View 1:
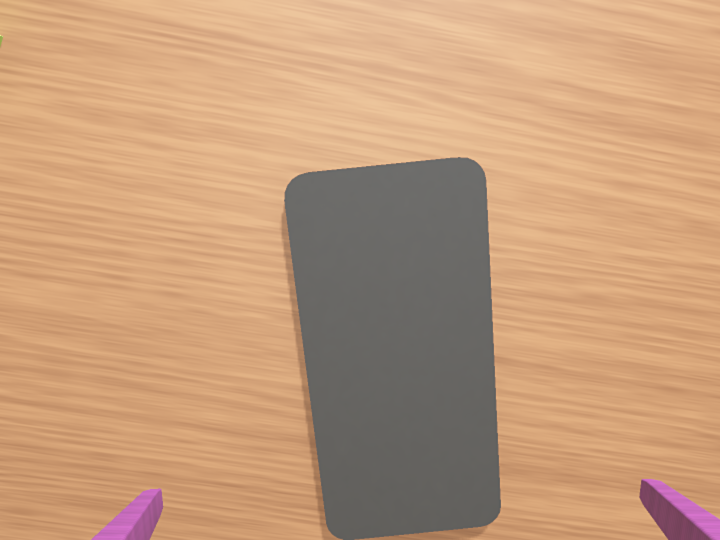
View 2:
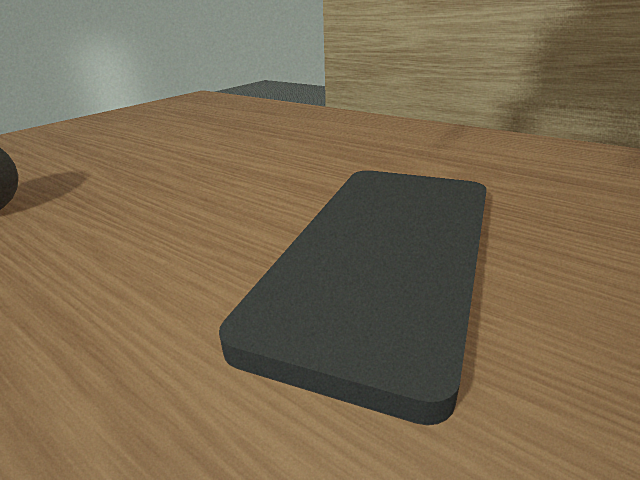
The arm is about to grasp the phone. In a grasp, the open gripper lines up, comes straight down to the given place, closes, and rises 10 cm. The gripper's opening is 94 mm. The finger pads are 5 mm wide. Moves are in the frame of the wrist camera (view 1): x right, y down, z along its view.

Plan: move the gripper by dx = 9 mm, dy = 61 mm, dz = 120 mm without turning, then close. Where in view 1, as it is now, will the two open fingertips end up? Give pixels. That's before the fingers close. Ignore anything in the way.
[292, 515] and [509, 511]

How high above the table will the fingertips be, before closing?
5 mm

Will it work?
Yes.

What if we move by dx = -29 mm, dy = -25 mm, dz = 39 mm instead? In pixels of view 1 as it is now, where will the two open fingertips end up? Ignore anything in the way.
[110, 341] and [456, 337]

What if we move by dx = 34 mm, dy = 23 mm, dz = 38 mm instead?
[344, 522] and [690, 515]
